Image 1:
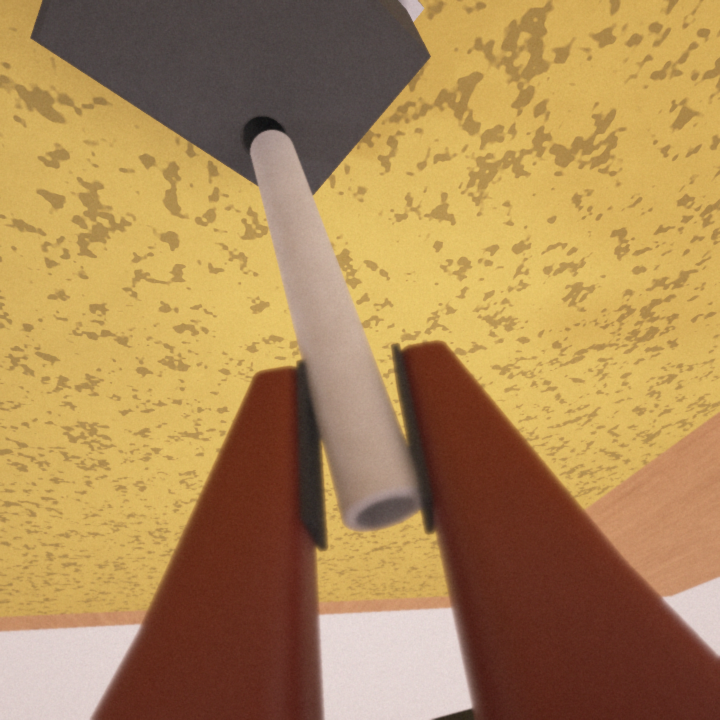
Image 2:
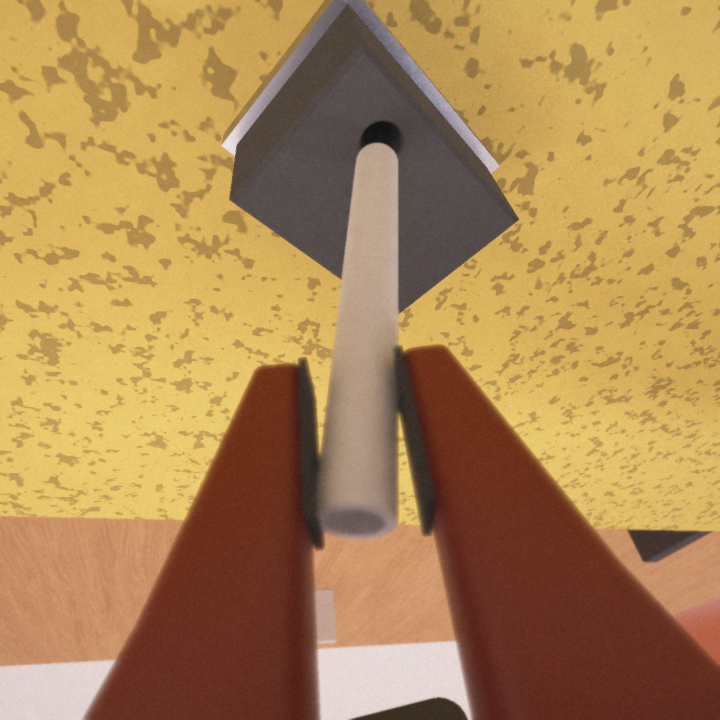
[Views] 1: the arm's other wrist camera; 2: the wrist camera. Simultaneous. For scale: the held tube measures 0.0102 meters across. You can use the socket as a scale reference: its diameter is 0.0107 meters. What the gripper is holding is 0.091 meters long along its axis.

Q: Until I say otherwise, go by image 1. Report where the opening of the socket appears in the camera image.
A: (264,139)

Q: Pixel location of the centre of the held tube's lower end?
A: (272,152)

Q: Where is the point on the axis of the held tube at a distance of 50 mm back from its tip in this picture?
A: (315,288)

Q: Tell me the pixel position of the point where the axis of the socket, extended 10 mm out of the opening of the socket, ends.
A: (263,159)

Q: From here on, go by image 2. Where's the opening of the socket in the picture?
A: (381,143)

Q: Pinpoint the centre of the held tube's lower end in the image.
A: (377,163)

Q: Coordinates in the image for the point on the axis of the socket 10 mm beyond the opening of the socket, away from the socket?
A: (387,161)

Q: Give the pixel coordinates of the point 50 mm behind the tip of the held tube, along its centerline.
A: (368,298)

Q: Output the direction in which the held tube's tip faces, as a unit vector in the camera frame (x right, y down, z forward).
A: [0.05, -0.74, 0.67]

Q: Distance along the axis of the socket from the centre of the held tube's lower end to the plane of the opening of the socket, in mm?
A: 9 mm

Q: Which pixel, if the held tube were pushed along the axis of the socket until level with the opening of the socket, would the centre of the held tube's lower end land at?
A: (372,148)

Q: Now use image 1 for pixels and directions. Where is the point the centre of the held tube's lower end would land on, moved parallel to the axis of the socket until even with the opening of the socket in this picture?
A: (273,134)

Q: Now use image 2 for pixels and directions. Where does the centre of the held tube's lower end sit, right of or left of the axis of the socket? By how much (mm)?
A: left, 3 mm

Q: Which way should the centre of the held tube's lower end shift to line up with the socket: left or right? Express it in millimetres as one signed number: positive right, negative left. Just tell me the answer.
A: 3

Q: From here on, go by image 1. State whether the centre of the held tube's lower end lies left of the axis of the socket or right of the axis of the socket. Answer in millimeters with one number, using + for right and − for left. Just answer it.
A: 2

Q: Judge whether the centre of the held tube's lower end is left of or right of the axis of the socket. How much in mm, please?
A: right, 2 mm
